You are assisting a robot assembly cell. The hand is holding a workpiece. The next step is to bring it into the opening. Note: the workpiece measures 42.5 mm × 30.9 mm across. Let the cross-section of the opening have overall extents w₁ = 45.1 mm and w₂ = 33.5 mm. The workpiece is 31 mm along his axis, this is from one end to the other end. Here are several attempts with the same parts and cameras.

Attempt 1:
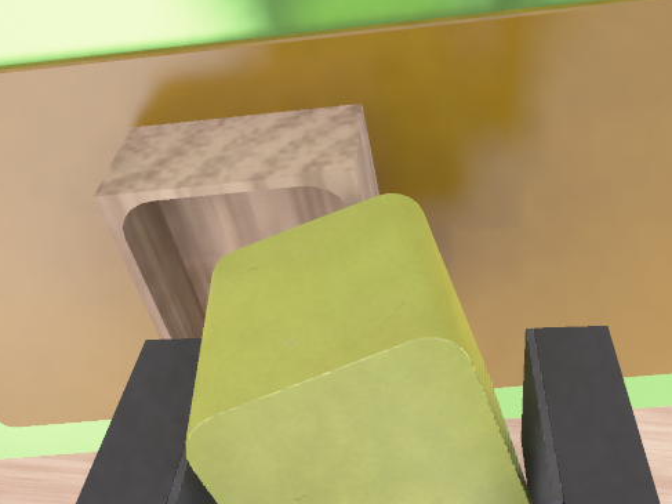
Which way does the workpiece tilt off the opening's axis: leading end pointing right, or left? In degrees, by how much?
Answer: 6 deg left
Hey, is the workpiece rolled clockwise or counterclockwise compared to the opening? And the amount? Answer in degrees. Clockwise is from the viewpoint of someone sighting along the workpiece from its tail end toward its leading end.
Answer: 12 deg counterclockwise
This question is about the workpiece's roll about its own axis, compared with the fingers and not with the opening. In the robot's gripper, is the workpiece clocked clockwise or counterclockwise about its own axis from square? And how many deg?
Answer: 17 deg counterclockwise
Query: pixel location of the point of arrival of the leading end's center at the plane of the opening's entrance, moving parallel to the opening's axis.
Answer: (363, 300)

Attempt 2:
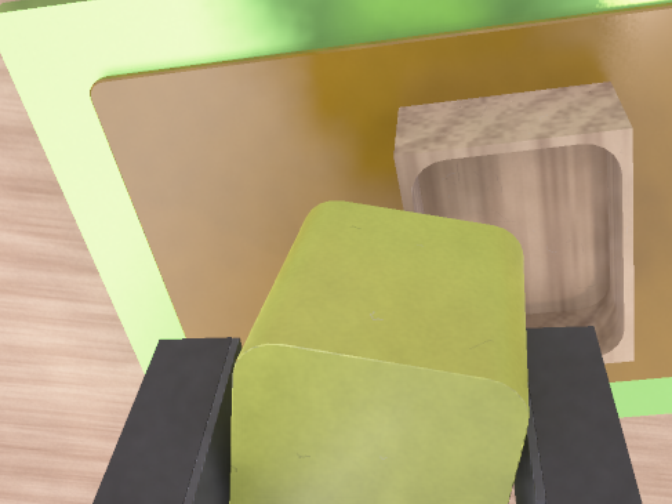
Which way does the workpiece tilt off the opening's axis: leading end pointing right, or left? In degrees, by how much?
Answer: 4 deg right
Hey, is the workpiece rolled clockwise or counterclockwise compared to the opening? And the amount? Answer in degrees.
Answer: 15 deg clockwise
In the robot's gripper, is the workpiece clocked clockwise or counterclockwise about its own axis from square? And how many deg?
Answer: 10 deg clockwise
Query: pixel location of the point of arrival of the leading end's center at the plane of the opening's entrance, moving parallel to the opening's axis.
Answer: (404, 259)

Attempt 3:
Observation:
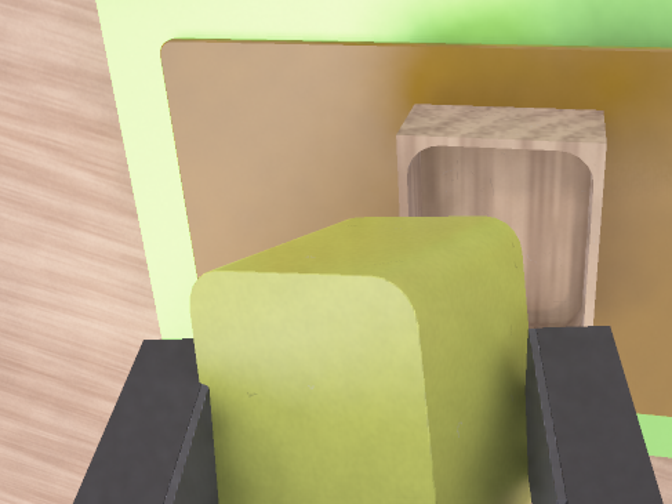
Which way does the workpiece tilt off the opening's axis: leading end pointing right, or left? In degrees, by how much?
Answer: 19 deg right
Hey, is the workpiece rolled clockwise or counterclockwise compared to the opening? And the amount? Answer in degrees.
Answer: 9 deg counterclockwise
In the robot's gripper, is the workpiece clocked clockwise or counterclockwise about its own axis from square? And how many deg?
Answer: 4 deg counterclockwise
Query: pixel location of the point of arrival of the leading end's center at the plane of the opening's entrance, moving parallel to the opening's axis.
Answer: (463, 245)

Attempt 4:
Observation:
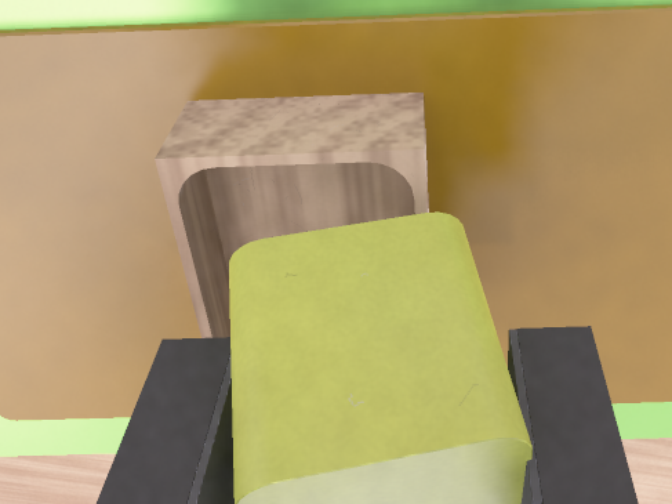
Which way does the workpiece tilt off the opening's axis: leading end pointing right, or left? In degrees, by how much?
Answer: 13 deg left
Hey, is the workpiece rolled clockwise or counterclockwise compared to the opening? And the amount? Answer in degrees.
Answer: 0 deg
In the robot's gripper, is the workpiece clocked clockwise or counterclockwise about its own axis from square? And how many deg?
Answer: 1 deg clockwise
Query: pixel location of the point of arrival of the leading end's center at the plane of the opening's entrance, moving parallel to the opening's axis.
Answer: (361, 289)

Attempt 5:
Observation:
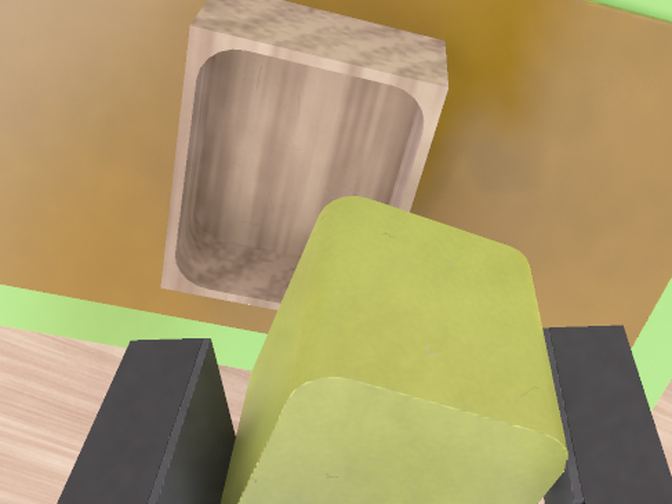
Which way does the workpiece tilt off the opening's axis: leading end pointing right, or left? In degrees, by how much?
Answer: 0 deg
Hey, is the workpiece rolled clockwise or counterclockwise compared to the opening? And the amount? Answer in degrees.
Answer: 8 deg clockwise
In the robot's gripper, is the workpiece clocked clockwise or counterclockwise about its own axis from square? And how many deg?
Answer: 25 deg clockwise
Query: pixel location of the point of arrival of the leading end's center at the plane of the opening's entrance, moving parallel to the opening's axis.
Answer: (386, 260)

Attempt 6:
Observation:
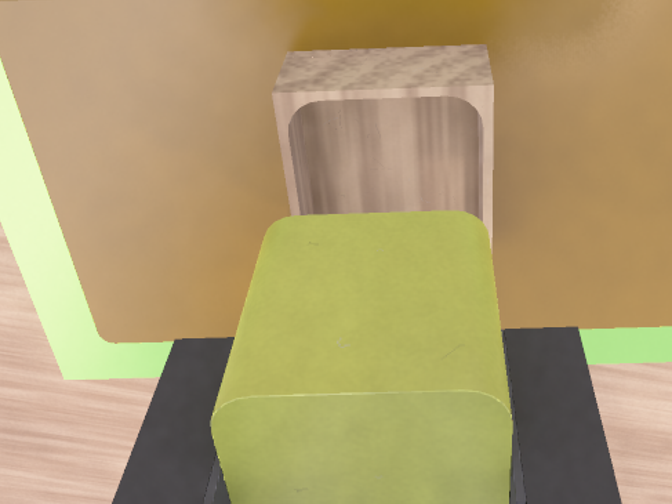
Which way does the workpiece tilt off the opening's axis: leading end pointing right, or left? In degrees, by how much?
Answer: 0 deg
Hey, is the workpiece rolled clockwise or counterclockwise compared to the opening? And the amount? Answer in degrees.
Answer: 0 deg
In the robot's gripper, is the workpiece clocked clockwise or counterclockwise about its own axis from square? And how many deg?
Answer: 0 deg
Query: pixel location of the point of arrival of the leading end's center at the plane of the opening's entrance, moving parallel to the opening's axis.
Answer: (391, 209)
